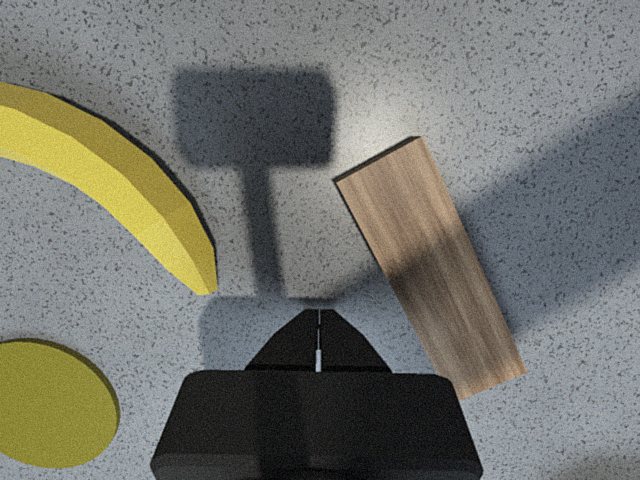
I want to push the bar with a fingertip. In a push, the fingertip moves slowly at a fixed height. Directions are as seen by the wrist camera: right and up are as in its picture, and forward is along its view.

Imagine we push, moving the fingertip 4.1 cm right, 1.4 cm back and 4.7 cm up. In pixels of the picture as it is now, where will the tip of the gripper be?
[407, 216]

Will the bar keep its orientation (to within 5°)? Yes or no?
No

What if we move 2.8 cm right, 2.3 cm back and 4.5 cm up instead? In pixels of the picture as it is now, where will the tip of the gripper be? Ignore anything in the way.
[383, 220]
